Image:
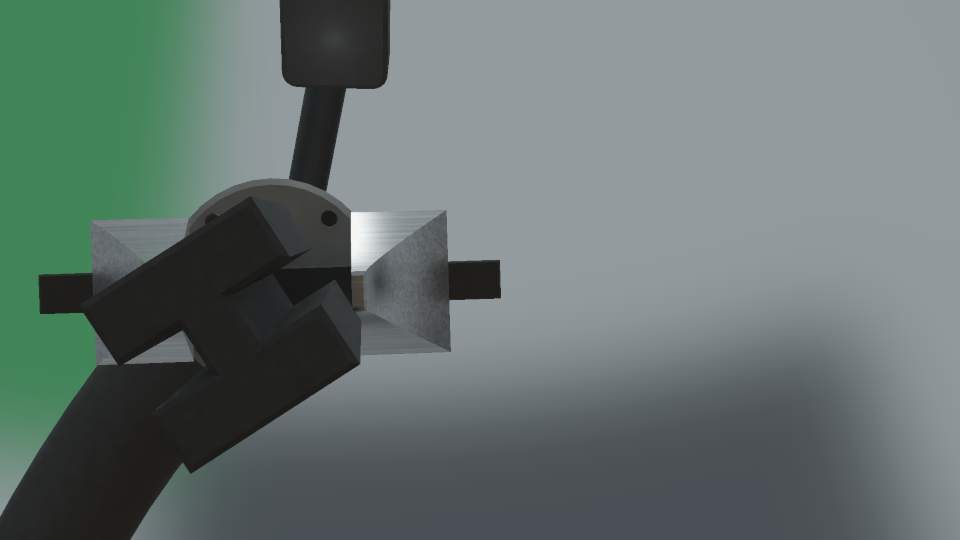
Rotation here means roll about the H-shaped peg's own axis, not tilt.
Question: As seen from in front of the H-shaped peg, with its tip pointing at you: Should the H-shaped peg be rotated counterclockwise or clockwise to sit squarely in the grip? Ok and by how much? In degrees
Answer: 31° clockwise
